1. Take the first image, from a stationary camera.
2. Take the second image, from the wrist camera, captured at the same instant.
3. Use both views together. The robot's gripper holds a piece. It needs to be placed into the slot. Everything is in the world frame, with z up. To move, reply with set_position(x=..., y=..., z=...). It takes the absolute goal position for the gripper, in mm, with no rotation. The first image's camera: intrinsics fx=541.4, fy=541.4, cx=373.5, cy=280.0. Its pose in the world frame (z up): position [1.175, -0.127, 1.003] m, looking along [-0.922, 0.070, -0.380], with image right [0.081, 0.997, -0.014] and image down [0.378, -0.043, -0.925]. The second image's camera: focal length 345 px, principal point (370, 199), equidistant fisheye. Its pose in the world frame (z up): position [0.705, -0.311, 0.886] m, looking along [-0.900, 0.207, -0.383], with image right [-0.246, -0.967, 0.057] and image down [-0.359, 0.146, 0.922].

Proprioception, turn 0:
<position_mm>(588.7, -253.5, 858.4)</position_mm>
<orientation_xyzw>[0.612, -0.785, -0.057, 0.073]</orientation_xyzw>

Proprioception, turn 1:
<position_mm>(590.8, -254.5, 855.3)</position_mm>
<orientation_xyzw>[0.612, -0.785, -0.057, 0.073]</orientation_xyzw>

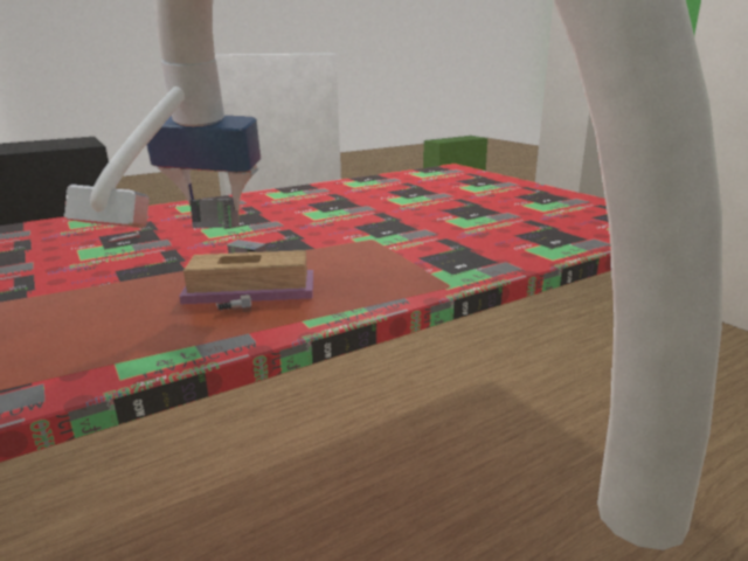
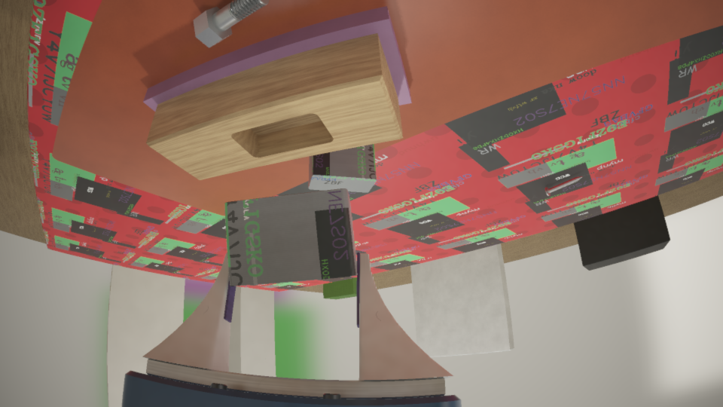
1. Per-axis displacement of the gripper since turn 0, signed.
(2.1, -1.0, -3.1)

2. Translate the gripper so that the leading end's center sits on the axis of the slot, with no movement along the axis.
set_position(x=570.0, y=-237.3, z=855.3)
